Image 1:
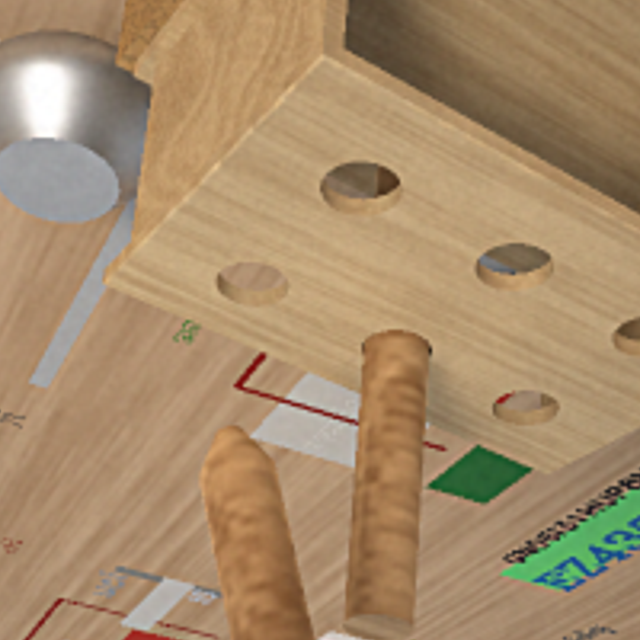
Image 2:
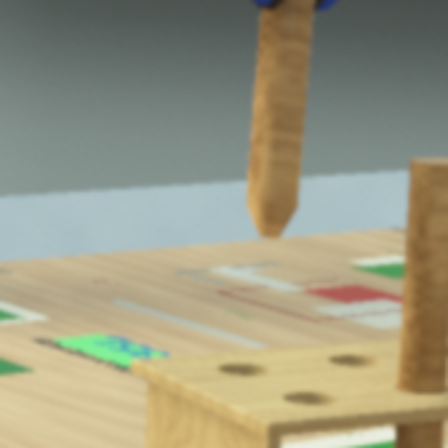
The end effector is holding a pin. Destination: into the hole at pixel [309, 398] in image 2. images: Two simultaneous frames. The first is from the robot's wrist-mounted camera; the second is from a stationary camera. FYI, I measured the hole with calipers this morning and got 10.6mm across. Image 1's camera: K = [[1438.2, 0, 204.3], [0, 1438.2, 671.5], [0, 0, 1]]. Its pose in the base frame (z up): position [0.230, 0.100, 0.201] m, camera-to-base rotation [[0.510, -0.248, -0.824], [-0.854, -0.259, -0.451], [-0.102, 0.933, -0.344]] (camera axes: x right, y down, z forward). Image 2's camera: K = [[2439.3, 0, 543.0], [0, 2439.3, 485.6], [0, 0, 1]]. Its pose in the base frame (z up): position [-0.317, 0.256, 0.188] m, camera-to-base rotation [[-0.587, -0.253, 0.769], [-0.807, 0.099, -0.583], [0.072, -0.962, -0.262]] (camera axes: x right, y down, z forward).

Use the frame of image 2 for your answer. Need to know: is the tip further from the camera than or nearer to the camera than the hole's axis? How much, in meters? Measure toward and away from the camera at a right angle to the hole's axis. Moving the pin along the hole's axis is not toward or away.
further, 0.004 m
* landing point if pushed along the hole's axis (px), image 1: (250, 240)
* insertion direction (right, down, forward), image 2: [-0.07, 0.96, 0.26]

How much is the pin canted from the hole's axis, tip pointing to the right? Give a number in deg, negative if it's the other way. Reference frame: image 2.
-2
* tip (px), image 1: (229, 435)
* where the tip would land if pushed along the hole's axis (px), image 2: (262, 391)
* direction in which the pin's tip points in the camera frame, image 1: [-0.16, -0.88, 0.44]
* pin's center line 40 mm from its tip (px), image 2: (285, 30)
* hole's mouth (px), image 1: (252, 284)

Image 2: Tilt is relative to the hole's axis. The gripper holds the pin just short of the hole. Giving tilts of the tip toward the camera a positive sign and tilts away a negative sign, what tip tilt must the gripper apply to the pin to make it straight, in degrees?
-16°

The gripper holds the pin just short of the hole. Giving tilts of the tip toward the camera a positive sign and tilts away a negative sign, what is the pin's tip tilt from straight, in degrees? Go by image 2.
+16°
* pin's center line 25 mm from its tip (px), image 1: (264, 601)
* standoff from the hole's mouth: 0.030 m
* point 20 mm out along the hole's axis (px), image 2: (314, 297)
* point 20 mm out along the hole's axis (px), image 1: (239, 405)
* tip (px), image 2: (269, 237)

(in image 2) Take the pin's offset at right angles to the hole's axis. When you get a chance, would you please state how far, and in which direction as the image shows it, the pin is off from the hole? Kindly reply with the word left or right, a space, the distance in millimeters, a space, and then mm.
left 9 mm

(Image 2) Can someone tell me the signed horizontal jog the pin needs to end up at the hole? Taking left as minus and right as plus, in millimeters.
+9 mm
